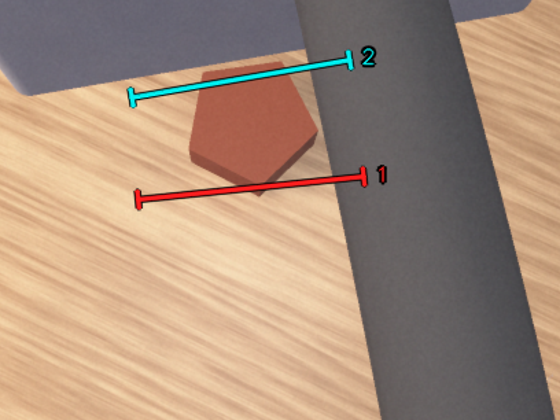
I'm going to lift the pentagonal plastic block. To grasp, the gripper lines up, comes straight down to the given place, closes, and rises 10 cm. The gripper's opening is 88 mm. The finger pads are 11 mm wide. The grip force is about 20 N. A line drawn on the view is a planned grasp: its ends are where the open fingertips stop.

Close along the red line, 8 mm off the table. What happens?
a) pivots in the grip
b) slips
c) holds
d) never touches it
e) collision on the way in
b
